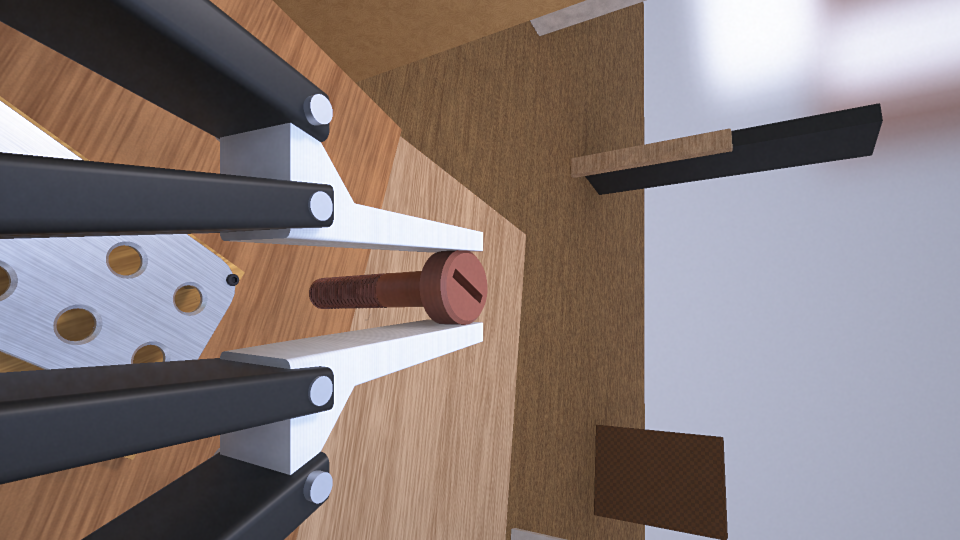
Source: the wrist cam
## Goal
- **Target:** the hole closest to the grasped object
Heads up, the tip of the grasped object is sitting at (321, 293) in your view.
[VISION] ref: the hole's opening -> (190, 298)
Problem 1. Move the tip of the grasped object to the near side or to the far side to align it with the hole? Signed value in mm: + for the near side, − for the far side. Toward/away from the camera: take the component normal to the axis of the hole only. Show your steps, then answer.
Tip at (321, 293), hole at (190, 298)
Gap along the axis ≈ 84.0 mm
Pushed straight in, it lands at (178, 301)
Its miss has a component of 12.5 px to the near side
Scale that way ≈ 2.5 px/mm
Offset = 12.5 / 2.5 = 5.0 mm
Answer: -5.0
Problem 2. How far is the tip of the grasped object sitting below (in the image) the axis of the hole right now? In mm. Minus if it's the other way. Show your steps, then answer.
Tip at (321, 293), hole at (190, 298)
Gap along the axis ≈ 84.0 mm
Pushed straight in, it lands at (178, 301)
Its miss has a component of 2.3 px toward the bottom of the picture
Scale that way ≈ 2.43 px/mm
Offset = 2.3 / 2.43 = 0.9 mm
Answer: 0.9
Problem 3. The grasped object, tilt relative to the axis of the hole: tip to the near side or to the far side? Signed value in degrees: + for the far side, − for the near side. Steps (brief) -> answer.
If it were straight, the grasped object would be seen about 41° from end-on
It's seen about 36° from end-on
Its tail end leans 41 - 36 = 5° to the near side, so its tip points to the far side
Answer: 5
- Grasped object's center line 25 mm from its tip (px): (375, 291)
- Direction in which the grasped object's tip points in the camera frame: [-0.81, 0.06, 0.58]
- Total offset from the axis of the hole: 5.1 mm
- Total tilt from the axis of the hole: 5°
